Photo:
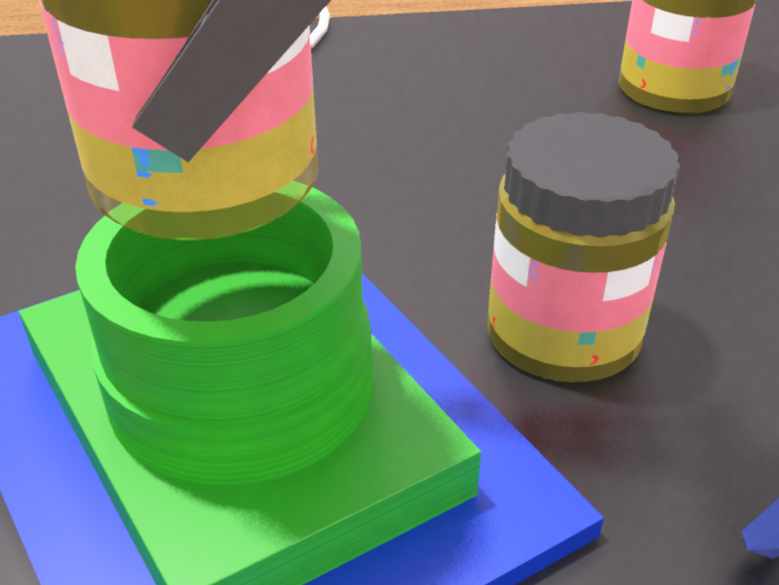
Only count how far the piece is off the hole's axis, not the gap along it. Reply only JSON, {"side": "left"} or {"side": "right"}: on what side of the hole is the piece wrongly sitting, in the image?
{"side": "left"}
